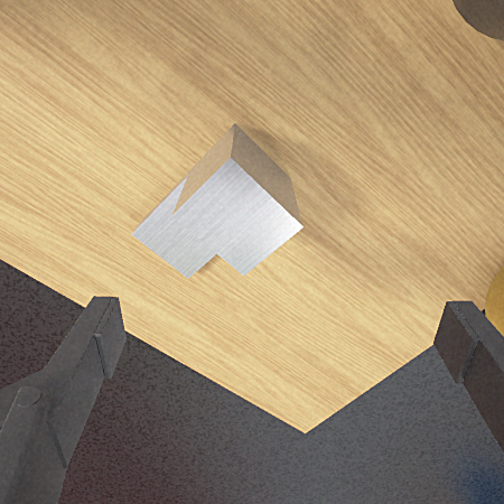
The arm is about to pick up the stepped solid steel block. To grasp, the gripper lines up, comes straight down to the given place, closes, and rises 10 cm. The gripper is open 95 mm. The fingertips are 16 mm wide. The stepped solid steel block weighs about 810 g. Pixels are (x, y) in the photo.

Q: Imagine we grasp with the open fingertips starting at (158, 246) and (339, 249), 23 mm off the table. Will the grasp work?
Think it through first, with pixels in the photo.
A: Way in: clear.
The fingers overlap it by 34 mm from their tips.
They meet a corner or a slope.
That's too steep for friction to hold.
Answer: No
